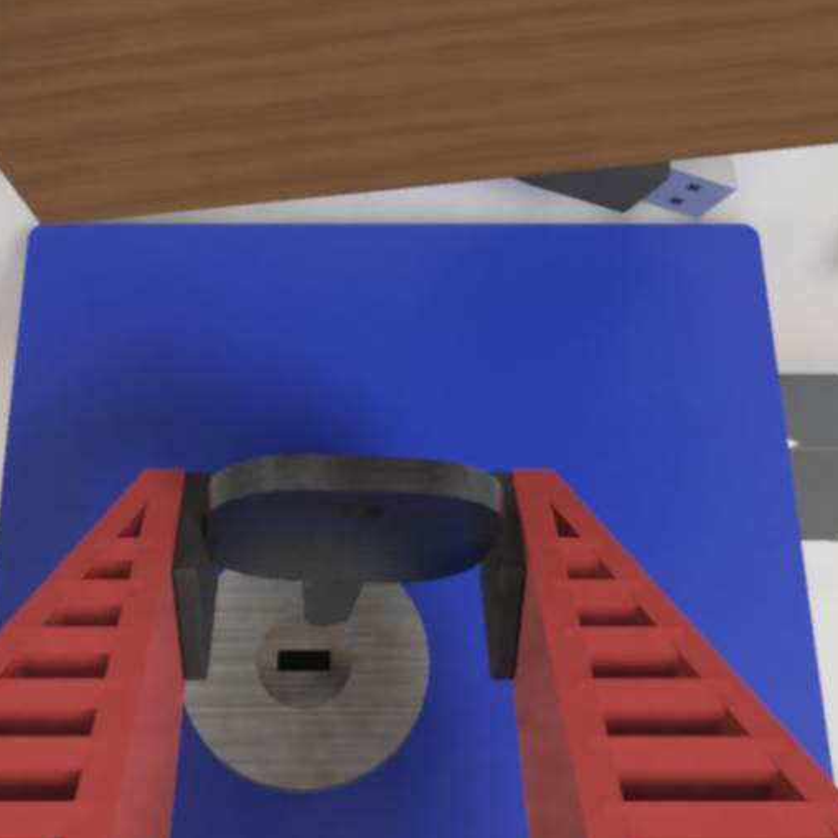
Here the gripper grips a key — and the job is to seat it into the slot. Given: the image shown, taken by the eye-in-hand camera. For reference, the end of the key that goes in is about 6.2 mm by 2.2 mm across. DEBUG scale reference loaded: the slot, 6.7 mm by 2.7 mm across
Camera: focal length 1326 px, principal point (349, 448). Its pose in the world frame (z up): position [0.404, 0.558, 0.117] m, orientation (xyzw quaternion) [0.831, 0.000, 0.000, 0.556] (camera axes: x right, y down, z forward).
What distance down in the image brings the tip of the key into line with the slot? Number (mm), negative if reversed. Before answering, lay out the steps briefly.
Leading end at (319, 617), slot at (304, 660)
Gap along the axis ≈ 12.2 mm
Pushed straight in, it lands at (321, 642)
Its miss has a component of 18.4 px up in the image
Scale that way ≈ 7.77 px/mm
Offset = 18.4 / 7.77 = 2.4 mm
Answer: 2.4

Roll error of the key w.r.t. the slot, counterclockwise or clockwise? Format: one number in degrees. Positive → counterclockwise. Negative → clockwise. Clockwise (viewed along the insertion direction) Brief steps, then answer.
Across its leading end, its midline runs from (311, 617) to (327, 617)
Matched to the slot, that would run from (311, 617) to (327, 617)
So it's rolled about 0°
Answer: 0

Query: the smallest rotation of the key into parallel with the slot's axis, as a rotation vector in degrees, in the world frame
[0, 0, 6]

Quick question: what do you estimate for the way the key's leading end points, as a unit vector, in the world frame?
[-0.11, -0.99, 0.00]

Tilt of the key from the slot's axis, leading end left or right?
left

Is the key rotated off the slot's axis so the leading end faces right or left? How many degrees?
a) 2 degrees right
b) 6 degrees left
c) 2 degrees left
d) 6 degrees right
b

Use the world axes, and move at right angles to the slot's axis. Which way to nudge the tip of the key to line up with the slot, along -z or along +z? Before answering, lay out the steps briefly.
Move right ≈ -2.2 mm, along [1.00, 0.00, 0.00]
Move down in the image ≈ 2.4 mm, along [0.00, 0.00, 1.00]
z: -2.2 × 0.0 + 2.4 × 1.0 = 2.4 mm
Answer: +z
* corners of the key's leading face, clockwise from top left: (311, 607), (327, 608), (327, 626), (311, 626)
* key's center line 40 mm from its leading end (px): (358, 502)
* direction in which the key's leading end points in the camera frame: [-0.11, 0.38, 0.92]
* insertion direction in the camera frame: [0.00, 0.38, 0.92]
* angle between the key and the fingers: 60 degrees
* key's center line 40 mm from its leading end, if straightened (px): (310, 500)
